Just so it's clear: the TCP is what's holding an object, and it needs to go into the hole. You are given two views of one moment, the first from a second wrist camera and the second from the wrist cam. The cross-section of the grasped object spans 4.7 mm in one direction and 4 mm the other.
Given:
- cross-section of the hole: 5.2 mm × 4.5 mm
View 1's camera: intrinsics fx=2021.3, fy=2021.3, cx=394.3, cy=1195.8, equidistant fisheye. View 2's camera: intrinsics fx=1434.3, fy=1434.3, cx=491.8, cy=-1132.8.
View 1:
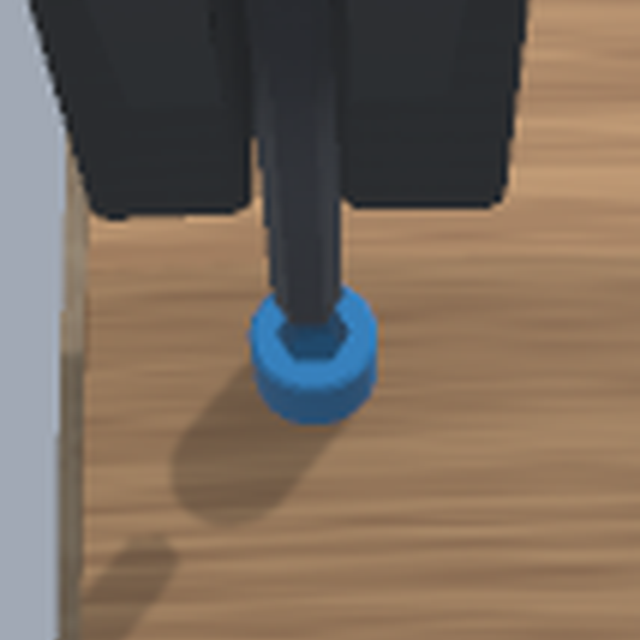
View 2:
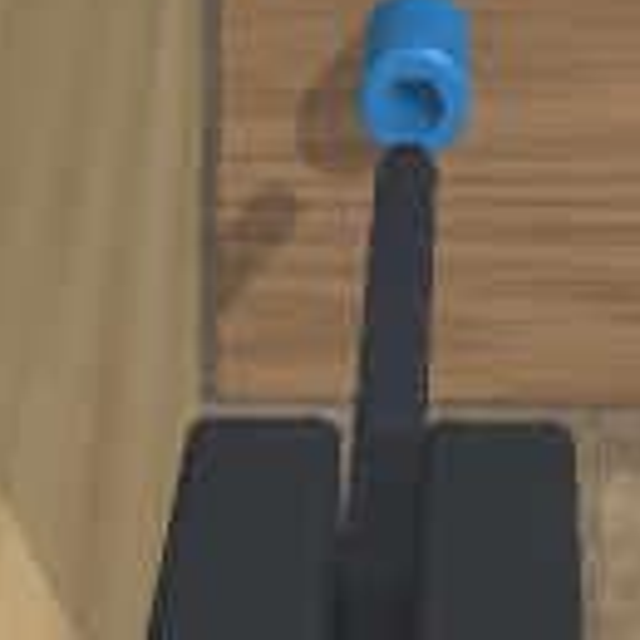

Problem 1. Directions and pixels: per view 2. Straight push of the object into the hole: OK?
Yes. It's lined up and straight, so guide it straight in.

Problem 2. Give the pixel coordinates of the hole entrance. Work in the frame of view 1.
[313, 333]

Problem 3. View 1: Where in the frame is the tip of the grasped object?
[307, 300]

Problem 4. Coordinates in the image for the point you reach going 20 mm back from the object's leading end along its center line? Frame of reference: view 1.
[298, 156]

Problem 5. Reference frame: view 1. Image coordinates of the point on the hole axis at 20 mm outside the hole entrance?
[303, 199]

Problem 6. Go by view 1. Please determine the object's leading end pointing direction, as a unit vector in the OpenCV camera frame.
[-0.01, 0.00, 1.00]

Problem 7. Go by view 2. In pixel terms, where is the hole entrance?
[414, 106]

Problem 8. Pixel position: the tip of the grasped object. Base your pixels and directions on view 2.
[406, 165]

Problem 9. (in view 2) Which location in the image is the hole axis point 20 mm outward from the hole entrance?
[395, 367]

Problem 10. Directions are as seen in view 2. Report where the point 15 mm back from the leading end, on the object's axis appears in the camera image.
[393, 371]

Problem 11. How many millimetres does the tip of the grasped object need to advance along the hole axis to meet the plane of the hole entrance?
5 mm

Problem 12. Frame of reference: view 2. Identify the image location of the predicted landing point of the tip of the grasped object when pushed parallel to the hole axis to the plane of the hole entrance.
[411, 105]

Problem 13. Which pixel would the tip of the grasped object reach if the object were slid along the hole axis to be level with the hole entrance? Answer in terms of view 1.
[309, 332]
